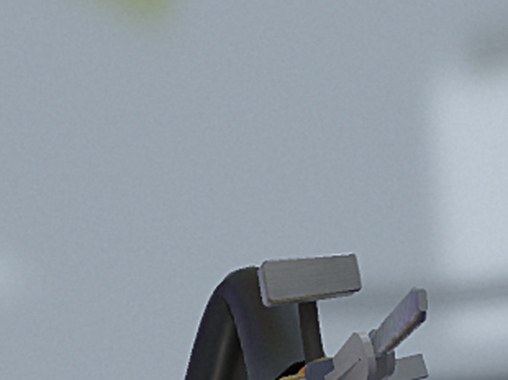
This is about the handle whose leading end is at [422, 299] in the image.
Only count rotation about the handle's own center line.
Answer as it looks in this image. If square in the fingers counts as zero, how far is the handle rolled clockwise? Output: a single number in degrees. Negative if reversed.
15
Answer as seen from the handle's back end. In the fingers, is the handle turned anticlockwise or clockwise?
anticlockwise
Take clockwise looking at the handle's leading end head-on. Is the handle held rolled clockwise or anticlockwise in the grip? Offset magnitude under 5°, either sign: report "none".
clockwise
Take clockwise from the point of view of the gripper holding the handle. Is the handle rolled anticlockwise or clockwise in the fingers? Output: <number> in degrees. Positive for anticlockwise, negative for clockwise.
15
